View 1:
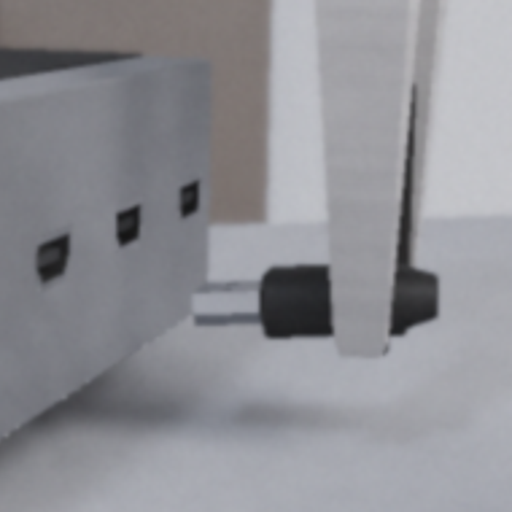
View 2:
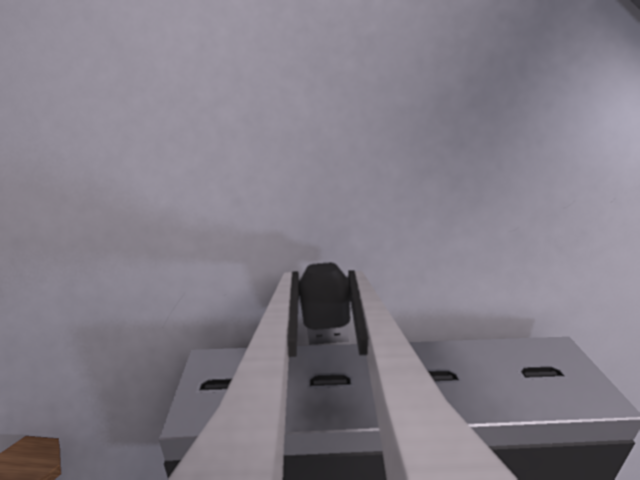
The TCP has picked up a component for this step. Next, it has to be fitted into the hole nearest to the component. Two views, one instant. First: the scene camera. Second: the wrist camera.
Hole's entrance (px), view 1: (128, 225)
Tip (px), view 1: (198, 304)
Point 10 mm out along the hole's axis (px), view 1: (203, 229)
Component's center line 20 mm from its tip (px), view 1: (350, 299)
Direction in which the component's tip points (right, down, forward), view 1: [-1.00, 0.03, 0.07]
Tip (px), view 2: (328, 339)
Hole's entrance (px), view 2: (330, 380)
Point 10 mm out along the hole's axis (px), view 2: (330, 358)
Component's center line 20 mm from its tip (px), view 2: (324, 295)
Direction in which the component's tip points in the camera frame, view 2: [0.08, 0.85, 0.52]
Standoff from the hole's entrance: 0.95 cm
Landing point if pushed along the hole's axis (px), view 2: (328, 359)
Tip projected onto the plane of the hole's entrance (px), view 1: (127, 301)

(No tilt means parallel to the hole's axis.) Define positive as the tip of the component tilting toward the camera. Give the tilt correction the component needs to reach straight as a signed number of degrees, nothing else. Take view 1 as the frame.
-4

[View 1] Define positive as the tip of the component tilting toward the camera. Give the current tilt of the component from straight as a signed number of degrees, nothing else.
4

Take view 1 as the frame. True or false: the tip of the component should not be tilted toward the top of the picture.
False

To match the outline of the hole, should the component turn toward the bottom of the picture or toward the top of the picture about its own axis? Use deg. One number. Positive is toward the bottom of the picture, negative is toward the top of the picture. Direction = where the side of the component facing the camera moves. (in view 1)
1

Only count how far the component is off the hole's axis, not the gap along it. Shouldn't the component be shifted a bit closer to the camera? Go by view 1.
Yes

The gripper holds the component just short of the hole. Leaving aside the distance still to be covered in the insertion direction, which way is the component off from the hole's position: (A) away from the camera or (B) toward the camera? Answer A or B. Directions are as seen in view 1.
A

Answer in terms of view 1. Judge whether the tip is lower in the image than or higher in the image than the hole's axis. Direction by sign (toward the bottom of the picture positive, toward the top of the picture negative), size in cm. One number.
0.98

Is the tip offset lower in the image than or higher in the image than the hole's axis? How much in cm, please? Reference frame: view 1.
0.98 cm lower
